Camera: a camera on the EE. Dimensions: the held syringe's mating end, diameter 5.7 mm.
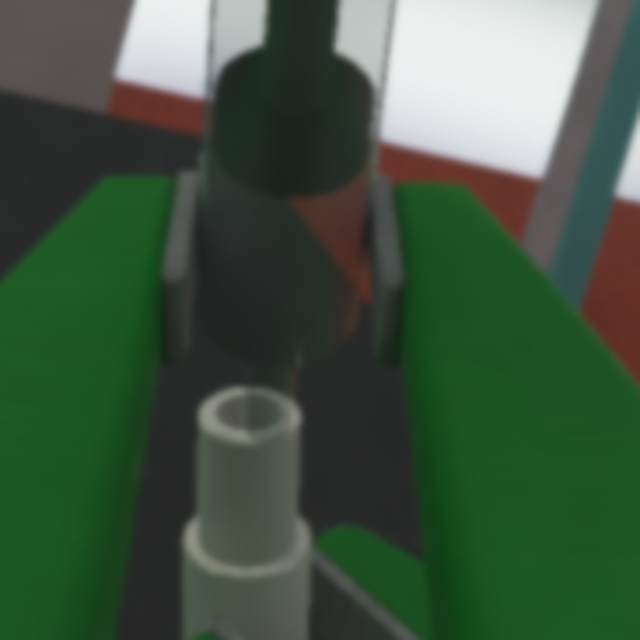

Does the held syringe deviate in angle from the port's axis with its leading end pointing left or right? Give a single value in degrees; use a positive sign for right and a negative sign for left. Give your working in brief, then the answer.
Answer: Leading end at (266,425)
30 mm back along its center line: (285,203)
If it were straight, that would be at (271,148)
The difference has a component of 13.8 px right
At about 10.8 px/mm, that's 13.8 / 10.8 = 1.3 mm
Its back end leans asin(1.3 / 30) = 2° that way, so its leading end points left
Answer: -2

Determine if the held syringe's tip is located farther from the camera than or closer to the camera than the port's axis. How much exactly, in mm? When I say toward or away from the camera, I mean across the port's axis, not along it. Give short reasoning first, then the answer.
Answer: Leading end at (266,425), port at (249,412)
Gap along the axis ≈ 2.5 mm
Pushed straight in, it lands at (265,447)
Its miss has a component of 34.8 px closer to the camera
Scale that way ≈ 5.37 px/mm
Offset = 34.8 / 5.37 = 6.5 mm
Answer: 6.5 mm closer

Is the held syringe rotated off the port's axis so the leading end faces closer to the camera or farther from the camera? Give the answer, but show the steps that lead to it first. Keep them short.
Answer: If it were straight, the held syringe would be seen about 58° from end-on
It's seen about 40° from end-on
Its back end leans 58 - 40 = 18° closer to the camera, so its leading end points farther from the camera
Answer: Farther

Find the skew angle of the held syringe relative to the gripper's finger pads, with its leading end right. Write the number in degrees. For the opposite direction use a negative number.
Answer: -3

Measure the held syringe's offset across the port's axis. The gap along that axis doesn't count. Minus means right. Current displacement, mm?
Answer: -1.7 mm

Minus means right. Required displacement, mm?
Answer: 1.7 mm

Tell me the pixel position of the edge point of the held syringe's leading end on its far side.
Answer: (266,407)

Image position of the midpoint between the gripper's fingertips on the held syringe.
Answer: (284,211)

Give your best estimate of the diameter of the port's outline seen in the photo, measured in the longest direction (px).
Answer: 68

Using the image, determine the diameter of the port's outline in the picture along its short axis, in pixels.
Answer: 37

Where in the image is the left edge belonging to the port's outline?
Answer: (215,411)

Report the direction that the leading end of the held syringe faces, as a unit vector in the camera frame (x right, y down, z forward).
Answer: [-0.08, 0.82, 0.57]
